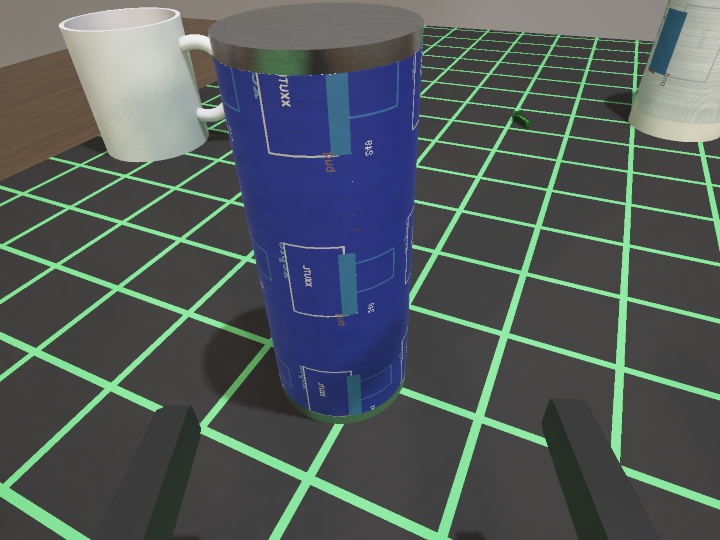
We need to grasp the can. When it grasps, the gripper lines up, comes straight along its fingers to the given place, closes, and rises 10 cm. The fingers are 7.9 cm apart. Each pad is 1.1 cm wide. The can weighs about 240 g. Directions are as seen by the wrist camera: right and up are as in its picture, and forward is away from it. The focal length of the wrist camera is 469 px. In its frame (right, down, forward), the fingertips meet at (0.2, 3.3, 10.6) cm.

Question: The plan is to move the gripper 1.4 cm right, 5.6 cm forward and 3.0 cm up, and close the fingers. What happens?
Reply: A finger hits the can on the way in.
